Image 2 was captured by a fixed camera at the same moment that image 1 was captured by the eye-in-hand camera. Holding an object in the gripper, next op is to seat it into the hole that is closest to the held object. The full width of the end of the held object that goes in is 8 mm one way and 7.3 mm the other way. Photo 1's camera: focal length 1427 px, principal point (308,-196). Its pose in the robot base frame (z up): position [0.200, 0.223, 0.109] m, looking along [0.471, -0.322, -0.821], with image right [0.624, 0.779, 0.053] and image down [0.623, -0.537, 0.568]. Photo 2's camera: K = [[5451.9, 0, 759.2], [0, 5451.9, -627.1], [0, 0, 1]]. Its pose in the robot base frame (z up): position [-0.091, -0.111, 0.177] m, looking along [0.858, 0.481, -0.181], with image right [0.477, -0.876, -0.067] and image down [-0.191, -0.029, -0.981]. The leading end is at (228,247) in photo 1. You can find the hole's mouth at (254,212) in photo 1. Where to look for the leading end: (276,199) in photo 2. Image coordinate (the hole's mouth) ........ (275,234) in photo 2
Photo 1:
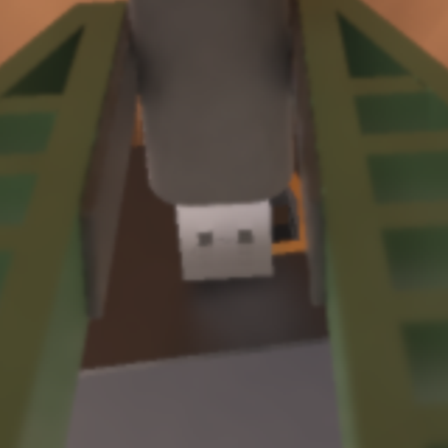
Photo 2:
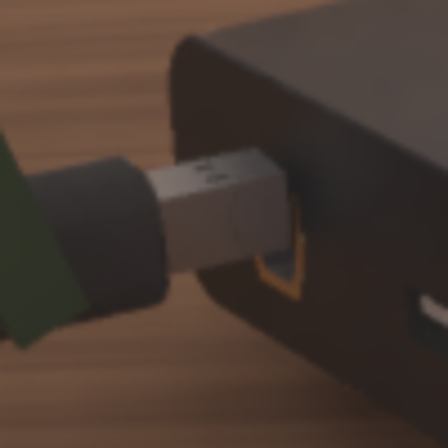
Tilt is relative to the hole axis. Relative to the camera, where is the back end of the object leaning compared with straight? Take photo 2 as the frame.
Away from the camera
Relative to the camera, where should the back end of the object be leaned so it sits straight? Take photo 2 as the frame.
Toward the camera
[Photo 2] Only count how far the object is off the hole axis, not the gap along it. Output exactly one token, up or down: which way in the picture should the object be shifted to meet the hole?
down
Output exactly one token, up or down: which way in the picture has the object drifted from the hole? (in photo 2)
up
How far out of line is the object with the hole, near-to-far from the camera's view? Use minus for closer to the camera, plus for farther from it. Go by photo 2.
-3.7 mm
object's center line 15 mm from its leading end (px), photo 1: (219,132)
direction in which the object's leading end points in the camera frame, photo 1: [0.02, 0.83, 0.55]
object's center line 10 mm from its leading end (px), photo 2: (167,223)
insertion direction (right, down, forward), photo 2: [0.85, -0.15, 0.50]
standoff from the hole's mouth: 0.7 mm
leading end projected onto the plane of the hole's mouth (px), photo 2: (283,197)
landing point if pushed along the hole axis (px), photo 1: (229,251)
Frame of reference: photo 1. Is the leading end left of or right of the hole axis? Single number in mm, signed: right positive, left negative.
-3.2
